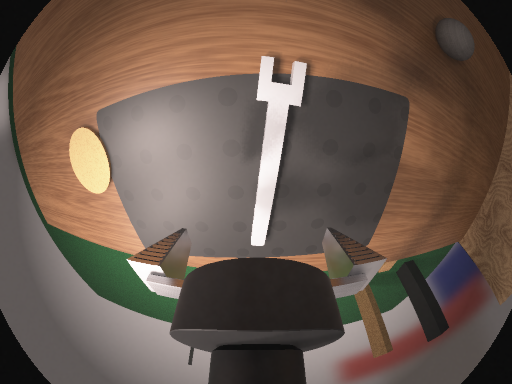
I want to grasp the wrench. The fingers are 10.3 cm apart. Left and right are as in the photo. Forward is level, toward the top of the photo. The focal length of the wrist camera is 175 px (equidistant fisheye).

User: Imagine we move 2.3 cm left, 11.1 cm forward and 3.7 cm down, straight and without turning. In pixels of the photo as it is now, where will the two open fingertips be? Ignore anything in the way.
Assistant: (158, 84) and (297, 74)

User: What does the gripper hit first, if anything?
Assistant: Nothing

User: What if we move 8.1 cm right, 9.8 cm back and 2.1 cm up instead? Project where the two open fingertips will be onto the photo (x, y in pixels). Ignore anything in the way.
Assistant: (283, 312) and (365, 298)

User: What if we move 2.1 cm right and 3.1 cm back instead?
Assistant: (221, 262) and (336, 258)

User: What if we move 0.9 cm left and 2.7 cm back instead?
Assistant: (187, 257) and (307, 258)

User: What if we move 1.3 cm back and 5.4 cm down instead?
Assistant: (207, 208) and (305, 208)

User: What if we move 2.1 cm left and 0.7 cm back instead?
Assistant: (168, 240) and (296, 243)

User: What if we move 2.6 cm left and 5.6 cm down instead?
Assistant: (182, 197) and (282, 197)

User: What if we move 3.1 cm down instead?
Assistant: (199, 212) and (314, 211)

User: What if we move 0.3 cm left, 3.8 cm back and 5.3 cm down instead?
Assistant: (207, 227) and (299, 227)
